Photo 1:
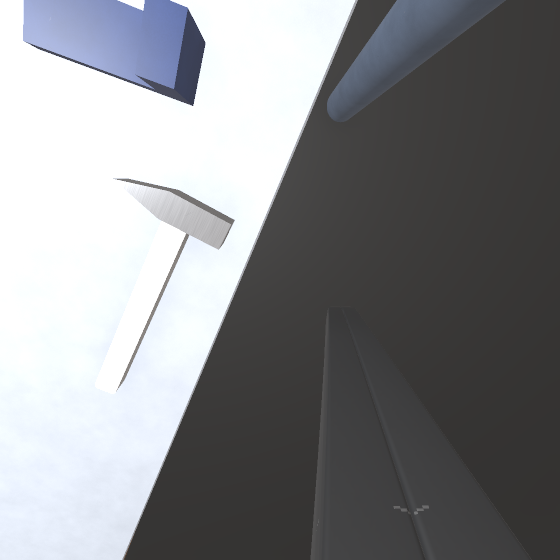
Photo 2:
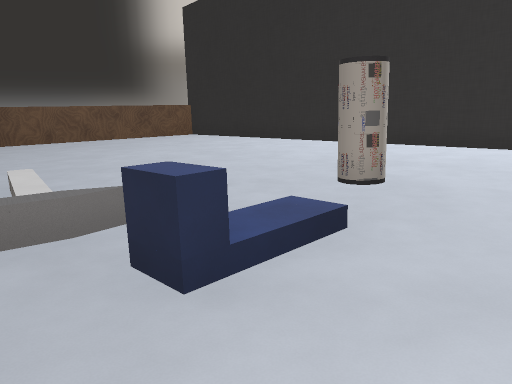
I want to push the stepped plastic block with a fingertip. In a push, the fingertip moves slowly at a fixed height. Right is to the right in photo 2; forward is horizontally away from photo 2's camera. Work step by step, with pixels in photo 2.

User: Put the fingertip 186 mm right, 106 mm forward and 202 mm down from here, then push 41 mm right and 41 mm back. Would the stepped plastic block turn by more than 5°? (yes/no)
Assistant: Center of mass: (229, 224)
Path: (221, 214) to (283, 230)
Looking along the push, its line passes 29 mm left of the center of mass.
Pushing on the left turns it clockwise.
Answer: yes
